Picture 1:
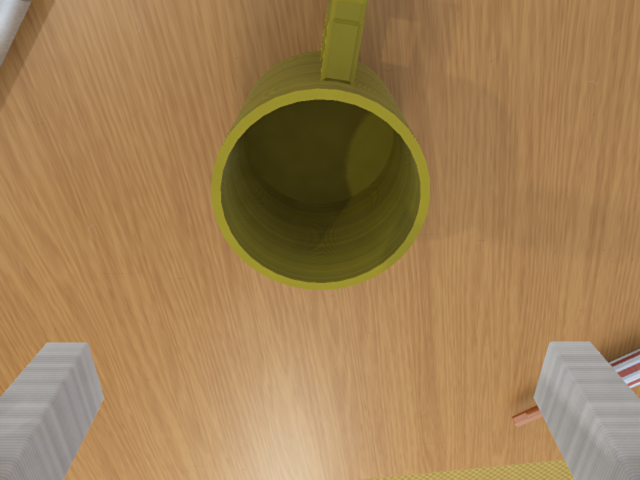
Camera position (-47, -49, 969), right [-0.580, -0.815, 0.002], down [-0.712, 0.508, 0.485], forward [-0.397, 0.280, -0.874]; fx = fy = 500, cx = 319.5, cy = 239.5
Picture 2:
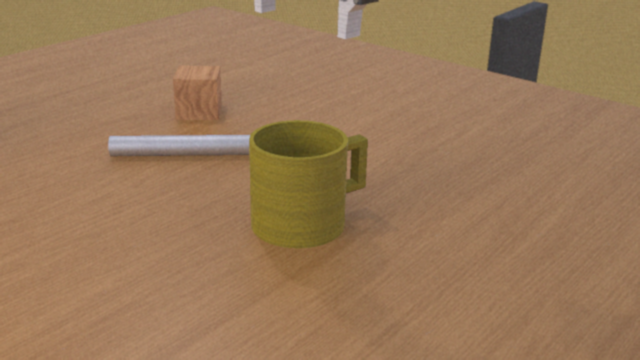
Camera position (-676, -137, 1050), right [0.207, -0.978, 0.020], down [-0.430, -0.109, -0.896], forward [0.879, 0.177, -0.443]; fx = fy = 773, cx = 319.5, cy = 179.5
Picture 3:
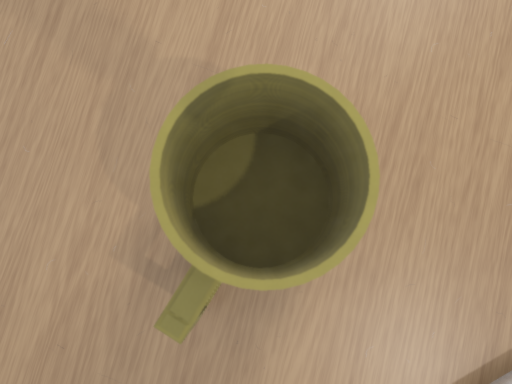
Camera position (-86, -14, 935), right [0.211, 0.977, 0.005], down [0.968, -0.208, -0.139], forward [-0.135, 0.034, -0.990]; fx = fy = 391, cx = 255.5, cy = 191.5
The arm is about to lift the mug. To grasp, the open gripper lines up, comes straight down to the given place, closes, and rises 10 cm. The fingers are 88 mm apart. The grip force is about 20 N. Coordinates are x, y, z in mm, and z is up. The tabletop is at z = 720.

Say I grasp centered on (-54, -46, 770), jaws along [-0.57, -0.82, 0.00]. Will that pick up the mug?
Yes
